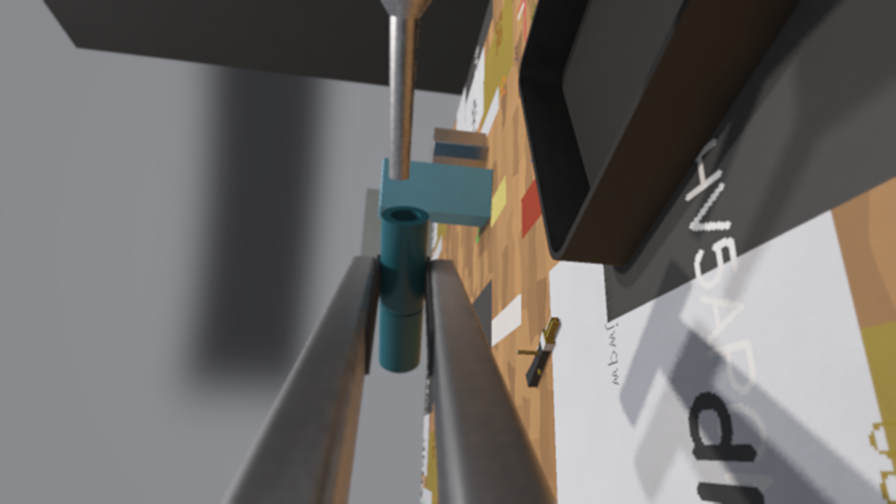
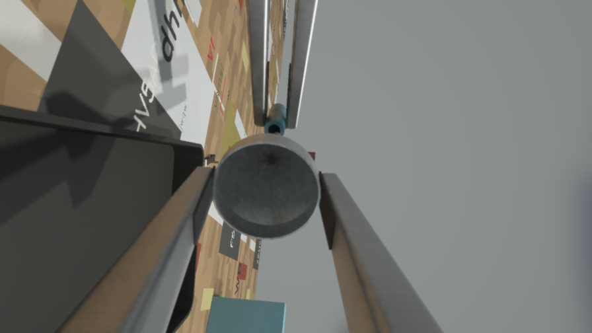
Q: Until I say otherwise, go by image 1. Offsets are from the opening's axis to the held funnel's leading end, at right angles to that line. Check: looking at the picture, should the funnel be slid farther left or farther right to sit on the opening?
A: Farther right
